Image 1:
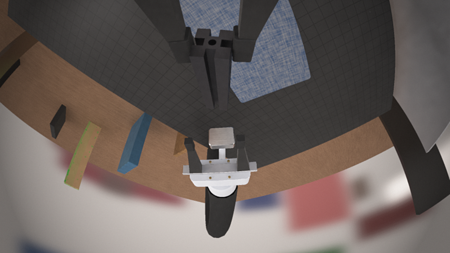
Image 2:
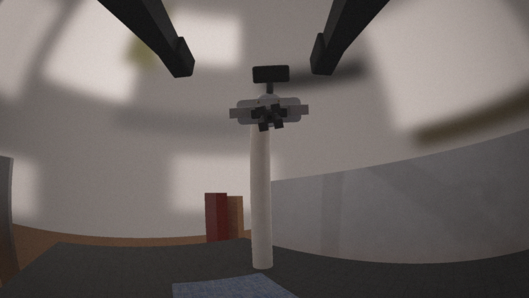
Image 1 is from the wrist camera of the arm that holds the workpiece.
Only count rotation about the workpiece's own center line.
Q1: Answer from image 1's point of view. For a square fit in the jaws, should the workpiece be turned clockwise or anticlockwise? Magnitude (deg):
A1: anticlockwise, 8°

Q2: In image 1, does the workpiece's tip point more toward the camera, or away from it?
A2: away

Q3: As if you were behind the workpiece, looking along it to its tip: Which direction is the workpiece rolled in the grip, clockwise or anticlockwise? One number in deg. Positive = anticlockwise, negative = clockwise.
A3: -8

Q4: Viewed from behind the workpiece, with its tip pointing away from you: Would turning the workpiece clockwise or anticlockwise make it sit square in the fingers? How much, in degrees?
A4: anticlockwise, 8°
